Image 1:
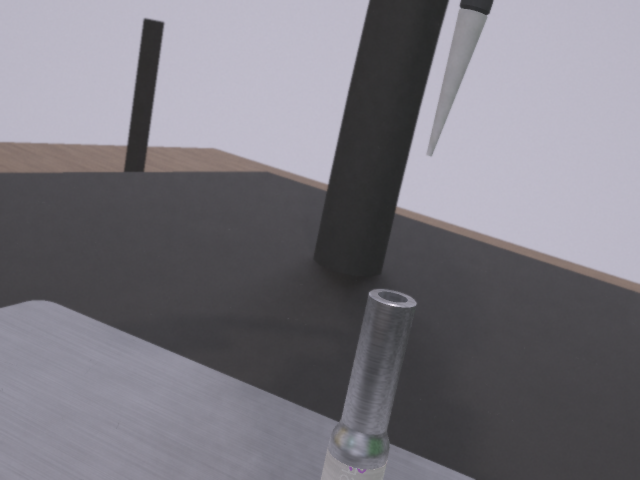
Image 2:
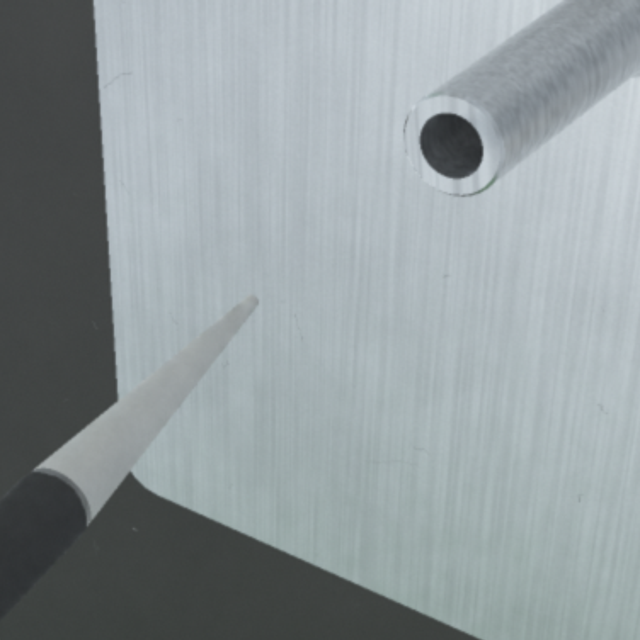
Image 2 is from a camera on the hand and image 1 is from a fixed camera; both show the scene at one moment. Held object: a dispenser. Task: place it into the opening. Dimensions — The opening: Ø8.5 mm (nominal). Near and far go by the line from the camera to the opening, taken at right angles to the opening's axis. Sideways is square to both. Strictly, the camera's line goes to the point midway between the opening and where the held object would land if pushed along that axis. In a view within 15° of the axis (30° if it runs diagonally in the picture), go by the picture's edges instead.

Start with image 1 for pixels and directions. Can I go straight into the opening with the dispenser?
Not yet. Swing the dispenser's back end 4° to the left and 5° toward the viewer, pivoting on its tip. Shift the dispenser 1.0 mm to the left. Then push it straight in.
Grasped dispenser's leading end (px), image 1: (428, 155)
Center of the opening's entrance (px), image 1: (392, 297)
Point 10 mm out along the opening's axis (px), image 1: (400, 262)
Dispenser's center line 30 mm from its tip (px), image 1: (464, 42)
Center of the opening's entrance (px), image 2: (451, 146)
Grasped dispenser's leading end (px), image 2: (252, 300)
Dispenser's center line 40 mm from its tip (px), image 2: (43, 514)
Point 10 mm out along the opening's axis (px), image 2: (405, 179)
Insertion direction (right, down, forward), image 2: [0.70, -0.50, 0.51]
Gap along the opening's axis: 39.9 mm
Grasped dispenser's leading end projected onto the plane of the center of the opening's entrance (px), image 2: (450, 154)
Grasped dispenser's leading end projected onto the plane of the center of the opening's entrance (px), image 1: (396, 298)
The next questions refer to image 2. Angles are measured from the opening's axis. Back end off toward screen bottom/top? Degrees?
Toward screen bottom, 7°
